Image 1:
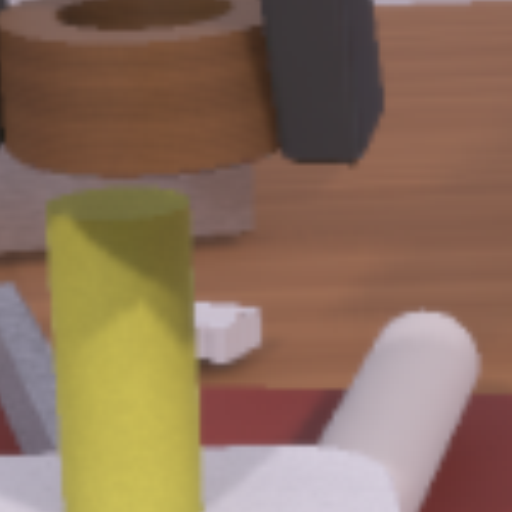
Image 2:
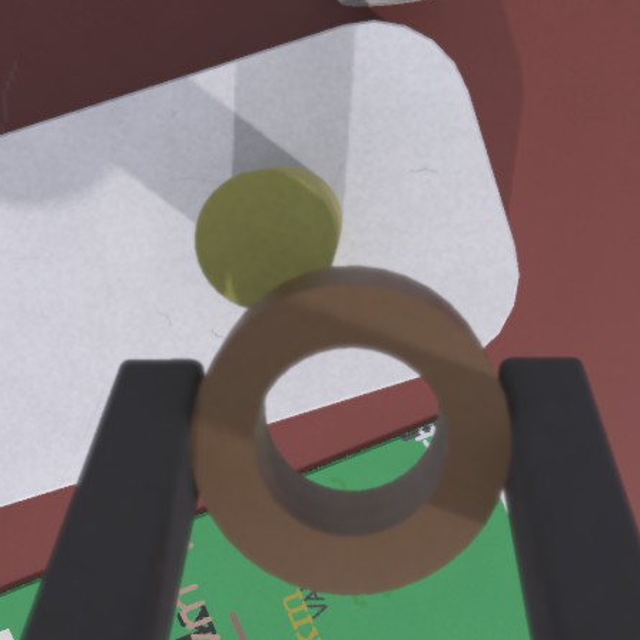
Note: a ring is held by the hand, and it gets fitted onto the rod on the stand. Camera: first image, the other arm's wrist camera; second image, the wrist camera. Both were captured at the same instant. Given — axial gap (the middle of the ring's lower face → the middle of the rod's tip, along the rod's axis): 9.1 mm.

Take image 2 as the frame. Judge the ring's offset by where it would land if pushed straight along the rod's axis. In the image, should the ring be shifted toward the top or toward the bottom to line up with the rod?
Toward the top

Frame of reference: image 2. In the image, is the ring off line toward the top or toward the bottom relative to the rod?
Toward the bottom

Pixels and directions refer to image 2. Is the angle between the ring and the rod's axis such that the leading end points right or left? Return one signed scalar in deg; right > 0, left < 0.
0

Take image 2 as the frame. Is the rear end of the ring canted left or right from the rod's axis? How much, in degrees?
0 degrees

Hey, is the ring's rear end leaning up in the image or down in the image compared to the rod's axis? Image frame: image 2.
Down

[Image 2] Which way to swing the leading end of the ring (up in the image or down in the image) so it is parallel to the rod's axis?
Down
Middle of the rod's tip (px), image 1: [117, 203]
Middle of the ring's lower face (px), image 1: [151, 141]
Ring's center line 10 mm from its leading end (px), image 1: [144, 28]
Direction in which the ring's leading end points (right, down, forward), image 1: [0.05, 0.92, 0.40]
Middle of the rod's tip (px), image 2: [265, 240]
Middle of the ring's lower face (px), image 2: [352, 407]
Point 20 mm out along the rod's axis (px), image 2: [244, 259]
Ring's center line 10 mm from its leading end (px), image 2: [350, 438]
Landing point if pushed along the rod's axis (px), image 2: [353, 386]
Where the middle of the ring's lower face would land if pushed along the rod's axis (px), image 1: [156, 242]

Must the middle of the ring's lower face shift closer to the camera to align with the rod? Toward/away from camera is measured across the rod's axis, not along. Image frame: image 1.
No

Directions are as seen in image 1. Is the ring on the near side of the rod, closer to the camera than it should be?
Yes
